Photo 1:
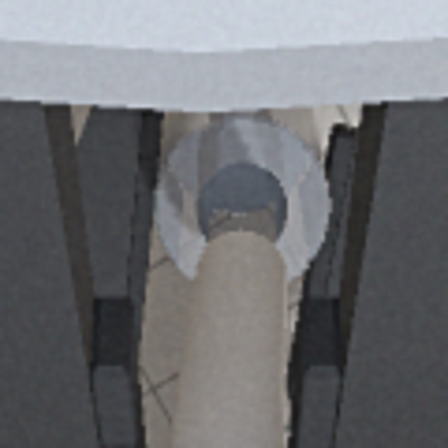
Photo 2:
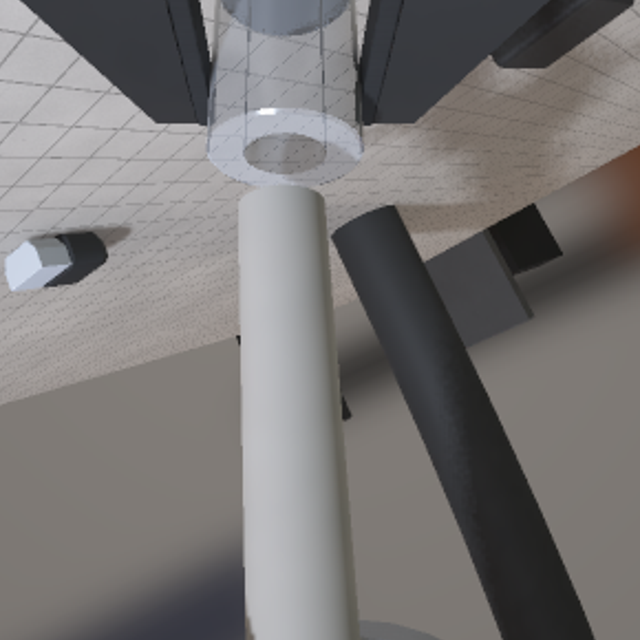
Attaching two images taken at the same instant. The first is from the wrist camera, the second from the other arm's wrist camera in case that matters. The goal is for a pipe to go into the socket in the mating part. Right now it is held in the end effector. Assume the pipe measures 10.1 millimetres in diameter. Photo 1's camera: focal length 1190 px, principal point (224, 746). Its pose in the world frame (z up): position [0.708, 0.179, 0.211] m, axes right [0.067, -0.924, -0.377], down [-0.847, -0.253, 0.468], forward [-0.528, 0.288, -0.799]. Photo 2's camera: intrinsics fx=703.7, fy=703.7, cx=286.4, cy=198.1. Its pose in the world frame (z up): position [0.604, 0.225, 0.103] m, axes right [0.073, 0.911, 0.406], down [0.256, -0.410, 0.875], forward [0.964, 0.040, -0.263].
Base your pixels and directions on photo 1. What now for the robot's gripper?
Swing the pipe's rear end 3 degrees right, pivoting on its tip. Shift the pipe 3.8 mm towards the camera. Then guide it straight in.
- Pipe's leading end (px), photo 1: (241, 277)
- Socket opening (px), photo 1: (242, 211)
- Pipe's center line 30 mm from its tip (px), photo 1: (229, 410)
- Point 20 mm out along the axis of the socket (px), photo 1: (244, 283)
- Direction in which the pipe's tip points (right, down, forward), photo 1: [0.05, -0.69, 0.72]
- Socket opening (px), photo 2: (285, 154)
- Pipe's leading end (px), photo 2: (281, 205)
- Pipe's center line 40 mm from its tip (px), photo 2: (301, 602)
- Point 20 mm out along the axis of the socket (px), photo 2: (284, 307)
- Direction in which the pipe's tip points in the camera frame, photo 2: [-0.05, -0.89, 0.45]
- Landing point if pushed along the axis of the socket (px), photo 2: (281, 138)
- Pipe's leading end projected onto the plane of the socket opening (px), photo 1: (240, 246)
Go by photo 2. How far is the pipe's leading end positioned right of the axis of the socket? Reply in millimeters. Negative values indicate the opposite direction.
-0.4
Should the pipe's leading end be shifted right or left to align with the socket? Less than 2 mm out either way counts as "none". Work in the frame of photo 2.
none
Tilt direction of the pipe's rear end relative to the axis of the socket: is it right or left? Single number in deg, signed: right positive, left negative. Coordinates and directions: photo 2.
3
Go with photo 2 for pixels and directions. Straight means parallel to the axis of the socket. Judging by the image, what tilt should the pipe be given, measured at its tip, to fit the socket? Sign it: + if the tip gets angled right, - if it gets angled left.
3°
